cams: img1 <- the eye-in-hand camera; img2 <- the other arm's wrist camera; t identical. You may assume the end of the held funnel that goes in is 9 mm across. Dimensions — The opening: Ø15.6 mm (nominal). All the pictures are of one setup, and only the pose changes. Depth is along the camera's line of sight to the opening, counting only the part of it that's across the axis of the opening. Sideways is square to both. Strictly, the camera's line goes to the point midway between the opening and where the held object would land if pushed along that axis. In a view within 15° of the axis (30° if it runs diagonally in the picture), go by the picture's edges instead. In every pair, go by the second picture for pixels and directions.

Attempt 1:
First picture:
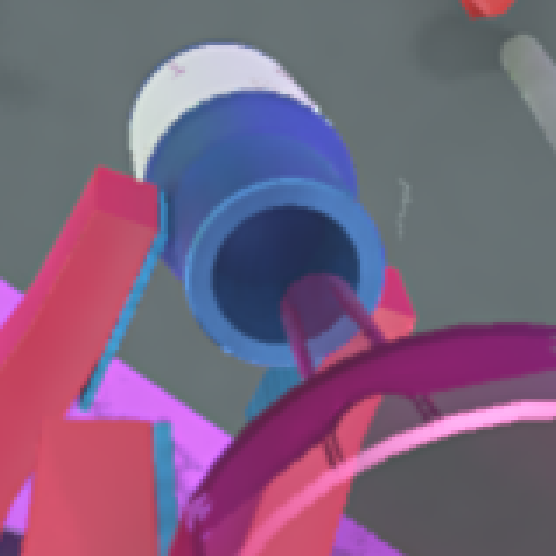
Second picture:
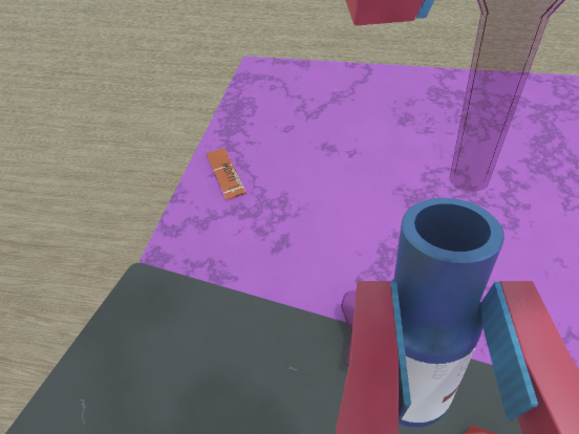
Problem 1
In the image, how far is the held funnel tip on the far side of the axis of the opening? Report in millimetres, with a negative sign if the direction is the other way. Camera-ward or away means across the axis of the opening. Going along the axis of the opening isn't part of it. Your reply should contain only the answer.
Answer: 1.3

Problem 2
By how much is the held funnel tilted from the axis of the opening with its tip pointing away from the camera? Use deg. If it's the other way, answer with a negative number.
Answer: 0
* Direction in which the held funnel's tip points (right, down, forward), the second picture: [0.02, 0.72, 0.70]
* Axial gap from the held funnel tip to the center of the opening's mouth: 10.6 mm

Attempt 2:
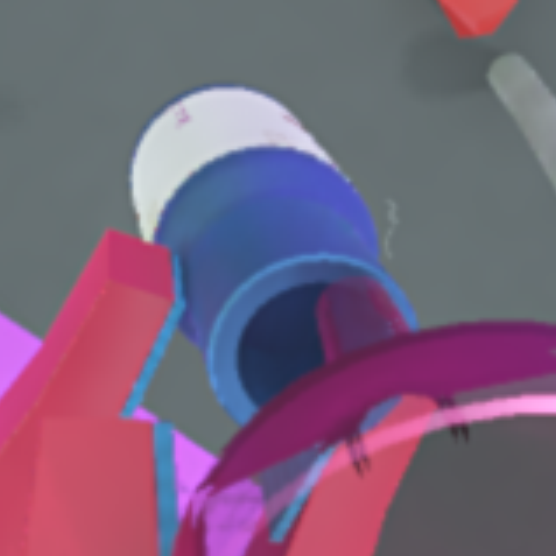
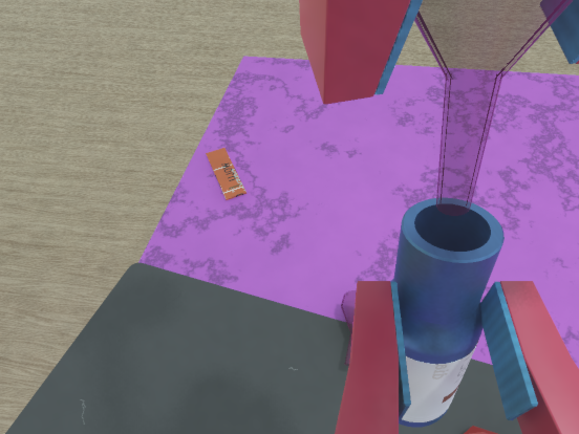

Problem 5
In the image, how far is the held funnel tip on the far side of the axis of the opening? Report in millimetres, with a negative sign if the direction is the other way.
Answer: 6.0

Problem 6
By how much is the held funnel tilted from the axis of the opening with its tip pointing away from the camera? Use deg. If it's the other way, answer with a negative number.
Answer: 3
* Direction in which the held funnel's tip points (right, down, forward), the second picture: [0.11, 0.70, 0.71]
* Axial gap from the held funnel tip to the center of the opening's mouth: 0.9 mm
